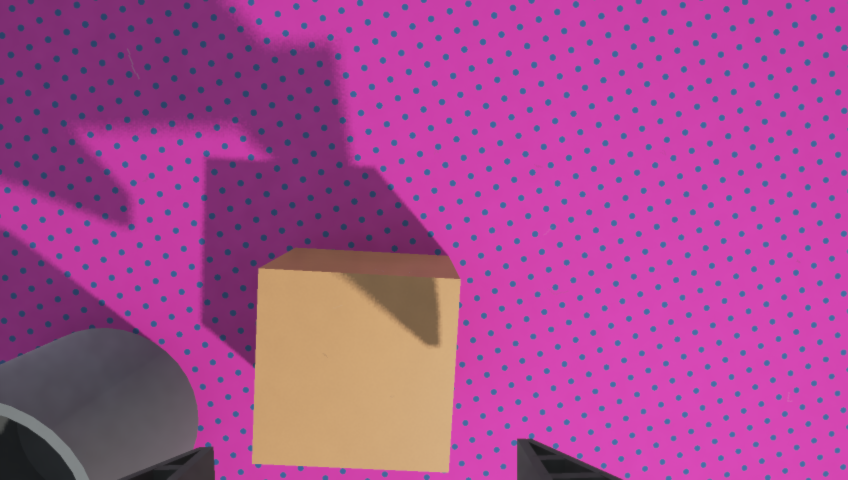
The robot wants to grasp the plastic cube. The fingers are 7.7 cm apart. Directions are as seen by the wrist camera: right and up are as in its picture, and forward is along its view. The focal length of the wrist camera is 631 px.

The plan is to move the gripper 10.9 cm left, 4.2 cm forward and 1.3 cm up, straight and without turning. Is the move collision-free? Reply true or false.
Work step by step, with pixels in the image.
Path of the gripper's tip: [366, 464] to [39, 376]
Height above the table: 10.8 cm to 6.3 cm
After 6.0 cm, a finger hits the mug at [35, 433].
Answer: false

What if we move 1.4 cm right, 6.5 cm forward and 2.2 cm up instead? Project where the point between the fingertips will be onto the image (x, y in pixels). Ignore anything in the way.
[421, 337]

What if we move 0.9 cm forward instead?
[369, 453]
